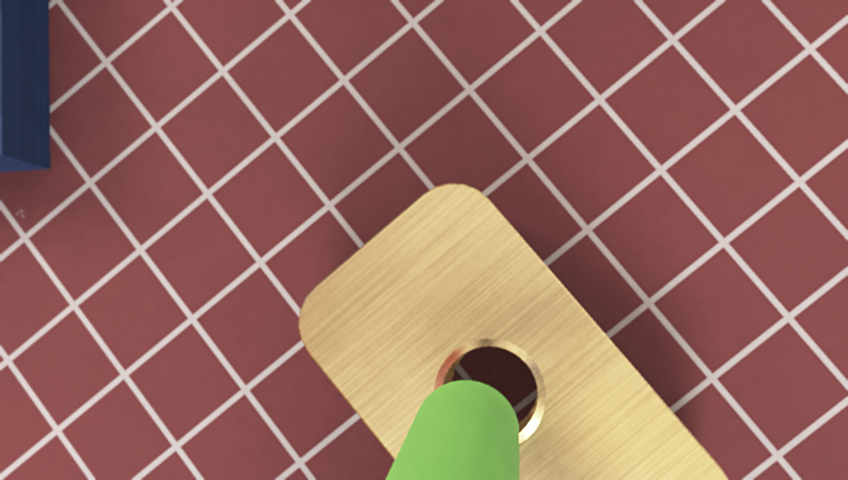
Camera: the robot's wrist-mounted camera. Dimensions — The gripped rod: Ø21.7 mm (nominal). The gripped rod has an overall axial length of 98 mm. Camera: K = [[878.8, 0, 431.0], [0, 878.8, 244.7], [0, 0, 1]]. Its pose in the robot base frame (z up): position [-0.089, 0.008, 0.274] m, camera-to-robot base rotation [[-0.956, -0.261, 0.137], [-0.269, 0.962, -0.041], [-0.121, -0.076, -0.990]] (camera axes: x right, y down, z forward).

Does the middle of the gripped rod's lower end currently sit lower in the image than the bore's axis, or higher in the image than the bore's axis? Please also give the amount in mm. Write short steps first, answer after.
Tip at (466, 432), bore at (489, 394)
Gap along the axis ≈ 20.1 mm
Pushed straight in, it lands at (473, 420)
Its miss has a component of 26.0 px down in the image
Scale that way ≈ 4.43 px/mm
Offset = 26.0 / 4.43 = 5.9 mm
Final answer: 5.9 mm lower

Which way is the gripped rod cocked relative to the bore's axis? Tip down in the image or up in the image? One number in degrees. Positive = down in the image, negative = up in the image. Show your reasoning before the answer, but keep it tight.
Tip at (466, 432)
20 mm back along its center line: (459, 461)
If it were straight, that would be at (457, 447)
The difference has a component of 14.6 px down in the image
At about 5.55 px/mm, that's 14.6 / 5.55 = 2.6 mm
Its rear end leans asin(2.6 / 20) = 7° that way, so its tip points up in the image
Final answer: -7

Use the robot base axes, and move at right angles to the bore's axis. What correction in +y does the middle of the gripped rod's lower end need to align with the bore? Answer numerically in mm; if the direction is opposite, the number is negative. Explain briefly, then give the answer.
Move right ≈ 3.7 mm, along [-0.96, -0.27, 0.00]
Move down in the image ≈ -5.9 mm, along [-0.27, 0.96, 0.00]
y: 3.7 × -0.27 + -5.9 × 0.96 = -6.7 mm
Final answer: -6.7

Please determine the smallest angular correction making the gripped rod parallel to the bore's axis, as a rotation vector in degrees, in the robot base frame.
[7, 3, 0]

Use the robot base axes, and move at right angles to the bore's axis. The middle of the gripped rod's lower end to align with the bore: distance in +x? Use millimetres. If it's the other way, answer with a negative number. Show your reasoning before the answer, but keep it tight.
Move right ≈ 3.7 mm, along [-0.96, -0.27, 0.00]
Move down in the image ≈ -5.9 mm, along [-0.27, 0.96, 0.00]
x: 3.7 × -0.96 + -5.9 × -0.27 = -2.0 mm
Final answer: -2.0

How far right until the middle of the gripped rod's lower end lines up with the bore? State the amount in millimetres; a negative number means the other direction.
3.7

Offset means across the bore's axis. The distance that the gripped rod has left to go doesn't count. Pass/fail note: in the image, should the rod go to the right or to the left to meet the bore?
To the right
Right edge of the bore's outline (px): (537, 395)
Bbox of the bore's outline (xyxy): [441, 346, 537, 443]
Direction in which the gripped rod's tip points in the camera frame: [0.10, -0.06, 0.99]
